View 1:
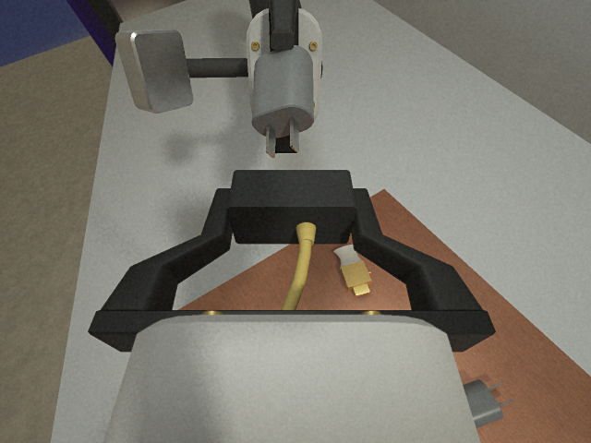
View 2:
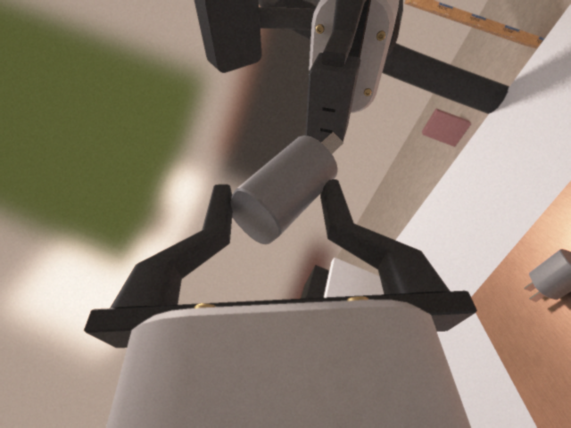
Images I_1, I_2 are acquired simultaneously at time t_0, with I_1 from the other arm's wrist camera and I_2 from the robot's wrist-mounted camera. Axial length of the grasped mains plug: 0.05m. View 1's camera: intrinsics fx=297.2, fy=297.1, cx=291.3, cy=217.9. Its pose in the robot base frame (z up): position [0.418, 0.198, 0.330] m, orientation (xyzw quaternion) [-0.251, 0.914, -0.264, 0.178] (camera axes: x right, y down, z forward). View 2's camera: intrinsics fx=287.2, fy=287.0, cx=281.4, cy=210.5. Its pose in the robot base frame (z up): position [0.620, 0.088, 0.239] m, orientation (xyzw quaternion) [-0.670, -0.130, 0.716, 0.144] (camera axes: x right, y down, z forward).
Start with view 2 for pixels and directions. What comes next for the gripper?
Swing the grasped mains plug's rear end 21° to the right and 4° nearer to the camera, pivoting on its tip. Turn it 27° anticlockwise, as seen from its rear end. Move the grasped mains plug 5.5 mm to the left and 10.4 mm further from the camera. Then push it straight in.
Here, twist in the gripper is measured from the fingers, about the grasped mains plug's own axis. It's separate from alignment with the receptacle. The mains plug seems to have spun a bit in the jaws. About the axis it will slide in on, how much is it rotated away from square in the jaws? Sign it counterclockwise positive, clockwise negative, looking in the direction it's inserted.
-26°
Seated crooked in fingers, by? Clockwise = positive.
+26°
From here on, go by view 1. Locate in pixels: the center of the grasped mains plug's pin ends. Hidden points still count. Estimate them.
(282, 152)
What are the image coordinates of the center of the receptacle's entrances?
(304, 190)
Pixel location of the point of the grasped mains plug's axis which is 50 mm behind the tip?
(283, 65)
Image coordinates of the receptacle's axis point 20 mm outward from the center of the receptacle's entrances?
(303, 155)
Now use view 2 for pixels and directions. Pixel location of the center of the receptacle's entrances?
(327, 120)
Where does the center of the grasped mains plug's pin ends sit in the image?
(330, 146)
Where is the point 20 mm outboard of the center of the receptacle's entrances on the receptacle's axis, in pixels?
(318, 144)
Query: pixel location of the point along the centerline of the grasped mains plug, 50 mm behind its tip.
(251, 219)
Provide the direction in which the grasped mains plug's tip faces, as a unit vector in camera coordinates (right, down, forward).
[0.63, -0.62, 0.46]
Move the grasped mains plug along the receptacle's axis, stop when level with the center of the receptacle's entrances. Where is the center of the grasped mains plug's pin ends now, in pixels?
(343, 107)
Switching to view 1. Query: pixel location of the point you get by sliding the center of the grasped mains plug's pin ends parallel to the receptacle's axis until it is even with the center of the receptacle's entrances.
(280, 202)
